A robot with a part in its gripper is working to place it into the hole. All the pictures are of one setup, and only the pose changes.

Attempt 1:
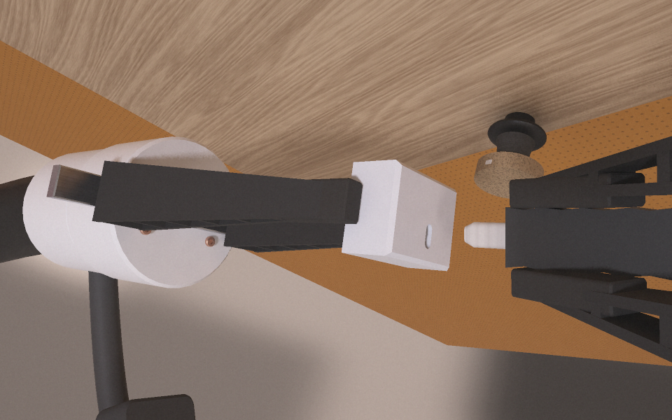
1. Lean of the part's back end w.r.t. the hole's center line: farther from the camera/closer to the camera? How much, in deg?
0°
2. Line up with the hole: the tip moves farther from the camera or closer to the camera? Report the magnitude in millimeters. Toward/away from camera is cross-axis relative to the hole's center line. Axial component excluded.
farther, 0.6 mm
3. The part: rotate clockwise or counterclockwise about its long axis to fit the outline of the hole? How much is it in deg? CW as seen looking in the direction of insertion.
clockwise, 13°
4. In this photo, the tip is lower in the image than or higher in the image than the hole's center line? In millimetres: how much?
higher, 1.1 mm
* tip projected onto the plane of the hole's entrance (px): (427,232)
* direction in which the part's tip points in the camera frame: [-0.77, -0.01, 0.63]

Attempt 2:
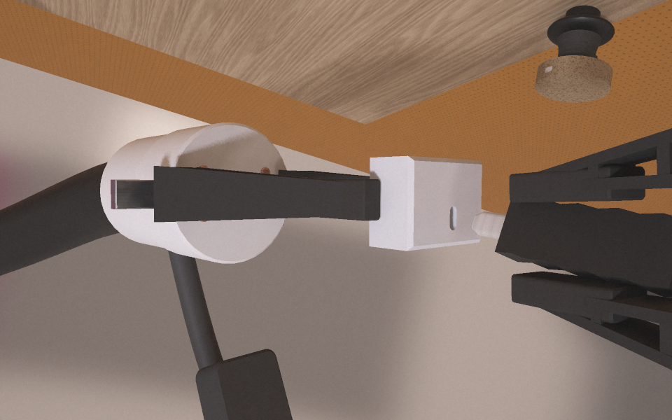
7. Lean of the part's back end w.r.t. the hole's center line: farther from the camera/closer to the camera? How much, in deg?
closer, 7°
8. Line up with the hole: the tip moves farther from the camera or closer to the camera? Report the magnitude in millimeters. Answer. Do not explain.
farther, 2.6 mm
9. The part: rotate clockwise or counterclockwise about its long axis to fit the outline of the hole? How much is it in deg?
counterclockwise, 19°
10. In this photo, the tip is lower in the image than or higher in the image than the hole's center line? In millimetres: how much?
lower, 0.7 mm
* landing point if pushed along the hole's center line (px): (448,220)
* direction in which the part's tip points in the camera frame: [-0.57, -0.12, 0.81]

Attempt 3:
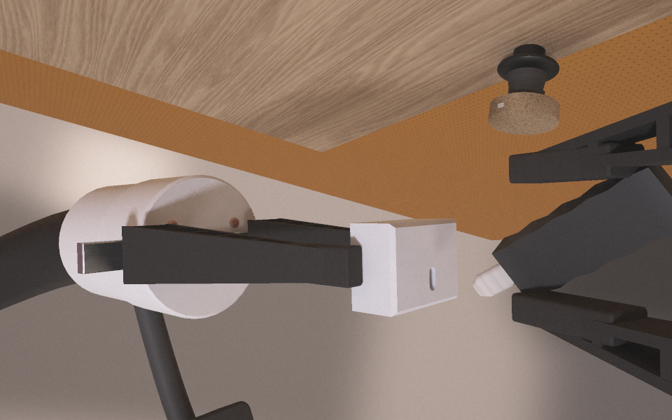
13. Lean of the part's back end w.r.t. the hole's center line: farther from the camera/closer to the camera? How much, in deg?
closer, 9°
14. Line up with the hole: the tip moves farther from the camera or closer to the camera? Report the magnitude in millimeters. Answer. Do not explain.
farther, 4.3 mm
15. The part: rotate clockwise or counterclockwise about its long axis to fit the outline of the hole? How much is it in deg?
clockwise, 21°
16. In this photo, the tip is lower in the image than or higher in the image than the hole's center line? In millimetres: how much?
lower, 1.8 mm
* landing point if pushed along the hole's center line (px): (424,283)
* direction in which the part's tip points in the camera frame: [-0.59, 0.49, 0.64]

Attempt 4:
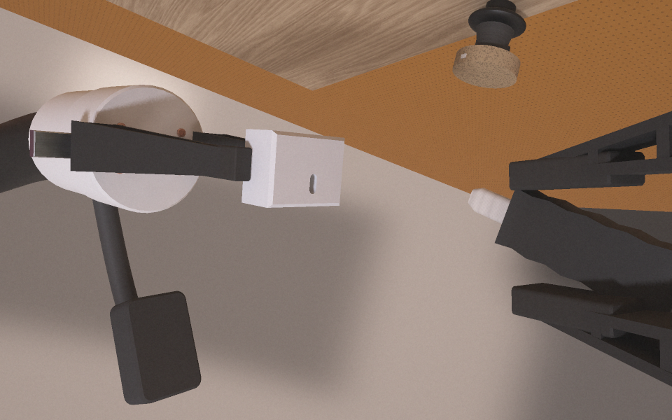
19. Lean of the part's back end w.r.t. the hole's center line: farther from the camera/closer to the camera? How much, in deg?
farther, 1°
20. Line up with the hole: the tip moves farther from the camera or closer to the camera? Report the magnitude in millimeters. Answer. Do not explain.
farther, 1.8 mm
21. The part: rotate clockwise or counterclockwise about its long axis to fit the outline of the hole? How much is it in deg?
0°
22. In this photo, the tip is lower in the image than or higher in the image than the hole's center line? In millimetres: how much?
higher, 3.0 mm
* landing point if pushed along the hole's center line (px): (310,175)
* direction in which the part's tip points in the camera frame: [-0.67, -0.38, 0.63]
